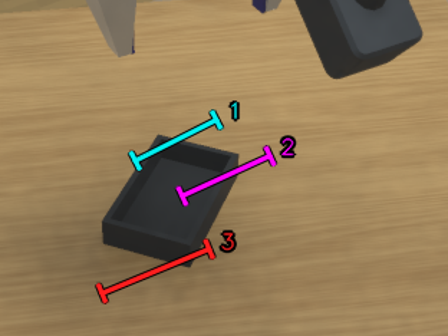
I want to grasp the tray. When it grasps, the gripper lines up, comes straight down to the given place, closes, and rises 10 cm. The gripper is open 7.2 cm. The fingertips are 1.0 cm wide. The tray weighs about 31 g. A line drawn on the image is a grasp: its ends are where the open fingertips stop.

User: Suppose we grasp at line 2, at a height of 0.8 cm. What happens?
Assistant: It's held firmly, and lifts cleanly.
